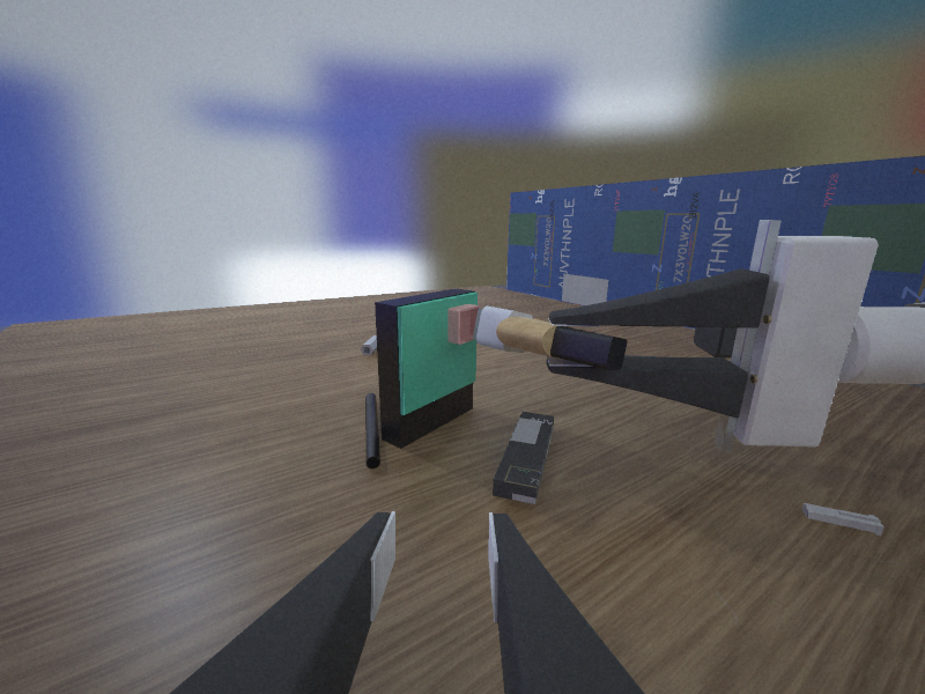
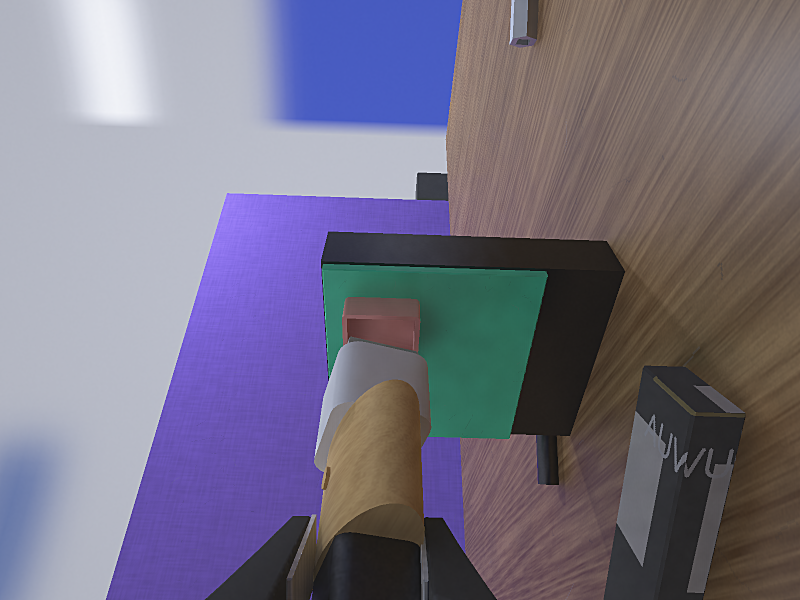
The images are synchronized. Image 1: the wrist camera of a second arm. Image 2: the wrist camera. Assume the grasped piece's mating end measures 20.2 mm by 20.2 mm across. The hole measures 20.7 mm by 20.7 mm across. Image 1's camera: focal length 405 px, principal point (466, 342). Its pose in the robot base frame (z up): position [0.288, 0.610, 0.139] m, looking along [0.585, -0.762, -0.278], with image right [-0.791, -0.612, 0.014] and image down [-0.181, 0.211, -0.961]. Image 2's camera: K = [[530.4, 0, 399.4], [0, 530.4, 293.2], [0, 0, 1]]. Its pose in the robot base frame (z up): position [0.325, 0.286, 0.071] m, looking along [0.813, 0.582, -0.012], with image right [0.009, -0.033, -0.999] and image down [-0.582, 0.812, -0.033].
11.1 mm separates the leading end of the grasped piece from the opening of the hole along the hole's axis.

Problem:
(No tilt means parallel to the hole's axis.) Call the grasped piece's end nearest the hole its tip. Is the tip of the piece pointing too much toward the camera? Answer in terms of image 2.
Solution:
Yes

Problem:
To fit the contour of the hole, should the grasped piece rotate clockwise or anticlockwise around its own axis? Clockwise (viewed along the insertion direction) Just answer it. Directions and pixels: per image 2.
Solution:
anticlockwise

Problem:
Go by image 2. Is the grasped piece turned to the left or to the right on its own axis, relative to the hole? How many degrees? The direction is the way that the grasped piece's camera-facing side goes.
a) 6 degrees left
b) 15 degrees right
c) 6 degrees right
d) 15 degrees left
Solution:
b

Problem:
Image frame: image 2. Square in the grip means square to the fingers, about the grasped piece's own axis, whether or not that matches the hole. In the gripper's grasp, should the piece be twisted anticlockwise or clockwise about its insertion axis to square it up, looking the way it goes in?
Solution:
Anticlockwise

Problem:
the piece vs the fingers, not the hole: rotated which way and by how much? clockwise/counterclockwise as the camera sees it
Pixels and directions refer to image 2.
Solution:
clockwise, 17°
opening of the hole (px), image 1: (469, 324)
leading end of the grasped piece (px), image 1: (483, 324)
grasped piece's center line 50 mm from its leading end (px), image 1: (550, 339)
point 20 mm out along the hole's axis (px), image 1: (493, 329)
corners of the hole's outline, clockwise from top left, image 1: (460, 312), (478, 307), (478, 336), (459, 342)
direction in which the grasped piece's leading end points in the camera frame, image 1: [-0.77, -0.20, 0.61]
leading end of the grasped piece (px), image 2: (374, 366)
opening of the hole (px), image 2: (380, 345)
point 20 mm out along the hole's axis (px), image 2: (378, 392)
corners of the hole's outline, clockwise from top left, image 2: (346, 318), (415, 320), (412, 370), (348, 368)
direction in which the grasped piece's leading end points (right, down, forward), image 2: [0.00, -0.61, 0.79]
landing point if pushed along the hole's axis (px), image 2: (376, 342)
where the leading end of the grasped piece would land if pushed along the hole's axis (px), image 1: (470, 322)

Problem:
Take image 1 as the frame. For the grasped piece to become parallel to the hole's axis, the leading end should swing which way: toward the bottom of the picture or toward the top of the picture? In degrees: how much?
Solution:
down, 1 degree
